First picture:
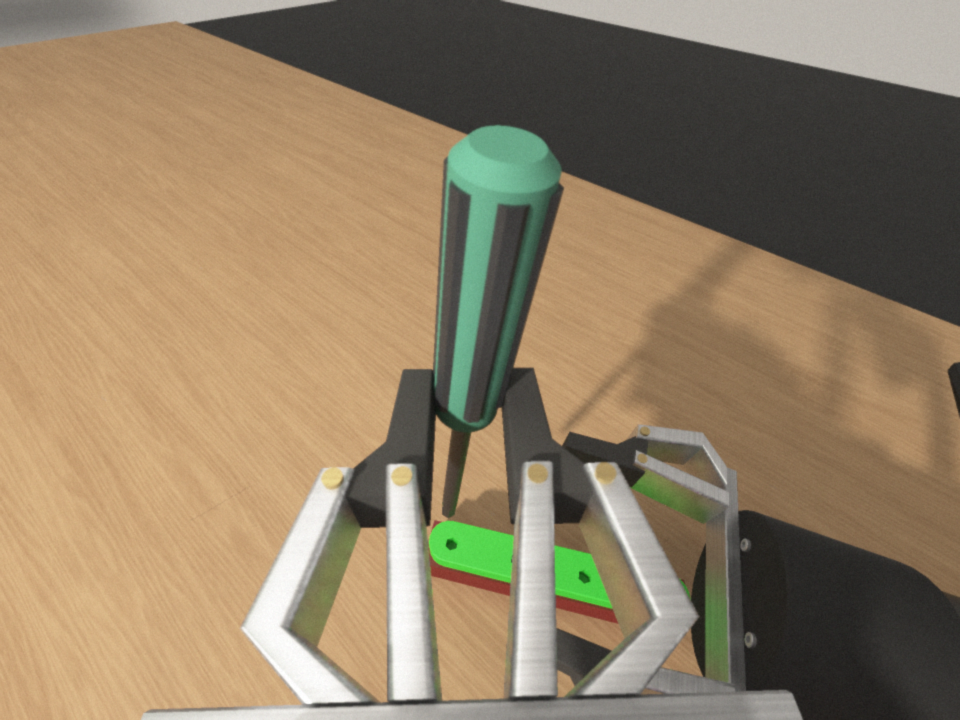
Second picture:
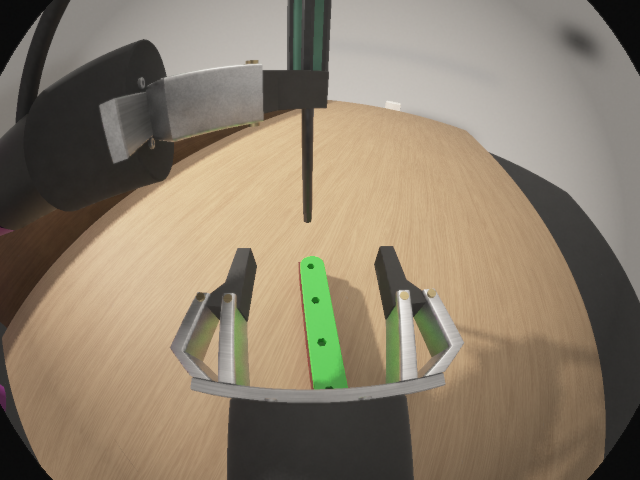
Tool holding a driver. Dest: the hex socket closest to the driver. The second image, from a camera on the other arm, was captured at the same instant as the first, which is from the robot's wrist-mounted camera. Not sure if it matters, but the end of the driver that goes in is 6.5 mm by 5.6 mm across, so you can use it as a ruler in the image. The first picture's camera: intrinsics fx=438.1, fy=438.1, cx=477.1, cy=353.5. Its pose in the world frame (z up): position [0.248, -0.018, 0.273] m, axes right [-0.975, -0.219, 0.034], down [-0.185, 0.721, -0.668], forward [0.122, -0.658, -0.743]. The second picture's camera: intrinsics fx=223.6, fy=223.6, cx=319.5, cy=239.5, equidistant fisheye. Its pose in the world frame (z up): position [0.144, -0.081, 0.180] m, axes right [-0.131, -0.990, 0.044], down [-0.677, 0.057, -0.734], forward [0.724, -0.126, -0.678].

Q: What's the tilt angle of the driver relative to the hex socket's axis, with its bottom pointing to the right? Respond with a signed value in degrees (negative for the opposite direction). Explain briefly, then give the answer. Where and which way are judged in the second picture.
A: Bottom at (307, 220)
50 mm back along its center line: (307, 158)
If it were straight, that would be at (308, 155)
The difference has a component of 1.2 px to the left
At about 1.69 px/mm, that's 1.2 / 1.69 = 0.7 mm
Its rear end leans asin(0.7 / 50) = 1° that way, so its bottom points to the right
So: +1
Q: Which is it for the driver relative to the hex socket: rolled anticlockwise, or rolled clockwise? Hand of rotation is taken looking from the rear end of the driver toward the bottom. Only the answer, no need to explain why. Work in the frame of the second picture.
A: anticlockwise
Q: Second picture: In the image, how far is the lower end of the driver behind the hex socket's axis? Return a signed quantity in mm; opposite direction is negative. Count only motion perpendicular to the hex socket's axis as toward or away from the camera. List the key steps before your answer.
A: The second picture: bottom at (307, 220), hex socket at (310, 266)
The first picture: bottom at (448, 511), hex socket at (451, 543)
Let g be the gap along the axis, d the offset away from the second picture's camera, and s the offset to the right in the second picture
s ≈ -3.1 mm
In the second picture it looks 32.8 mm out along the axis: 0.65 g + 0.76 d + 0.01 s = 32.8
In the first picture it looks -1.1 mm across the axis (right is positive): -0.92 d + 0.39 s = -1.1
Solving: g = 50.6 mm, d = -0.1 mm
So: -0.1
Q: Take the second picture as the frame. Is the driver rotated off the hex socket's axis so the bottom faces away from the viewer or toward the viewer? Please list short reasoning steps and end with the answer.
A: Bottom at (307, 220)
50 mm back along its center line: (307, 158)
If it were straight, that would be at (308, 155)
The difference has a component of 2.6 px toward the viewer
At about 0.61 px/mm, that's 2.6 / 0.61 = 4.3 mm
Its rear end leans asin(4.3 / 50) = 5° that way, so its bottom points away from the viewer
So: away
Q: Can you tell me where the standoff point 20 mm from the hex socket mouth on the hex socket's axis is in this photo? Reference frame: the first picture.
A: (451, 530)
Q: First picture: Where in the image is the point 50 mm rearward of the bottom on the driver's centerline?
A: (456, 461)
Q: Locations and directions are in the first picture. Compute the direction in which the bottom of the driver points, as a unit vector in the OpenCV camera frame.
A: [-0.11, 0.63, 0.77]
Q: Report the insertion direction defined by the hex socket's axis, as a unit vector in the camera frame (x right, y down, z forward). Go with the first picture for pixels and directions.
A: [-0.03, 0.67, 0.74]
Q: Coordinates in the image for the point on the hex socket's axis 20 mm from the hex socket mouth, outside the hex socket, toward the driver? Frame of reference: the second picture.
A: (311, 250)
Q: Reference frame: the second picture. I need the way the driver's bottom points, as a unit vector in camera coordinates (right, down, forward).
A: [-0.03, 0.67, 0.74]
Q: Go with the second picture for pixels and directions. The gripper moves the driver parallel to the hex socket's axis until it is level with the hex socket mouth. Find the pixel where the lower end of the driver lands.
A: (307, 266)
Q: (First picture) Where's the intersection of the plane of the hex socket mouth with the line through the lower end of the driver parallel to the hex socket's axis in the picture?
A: (449, 549)
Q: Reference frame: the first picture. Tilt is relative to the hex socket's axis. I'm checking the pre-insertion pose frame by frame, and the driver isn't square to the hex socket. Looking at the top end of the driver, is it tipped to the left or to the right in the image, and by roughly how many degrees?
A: To the right, about 4°
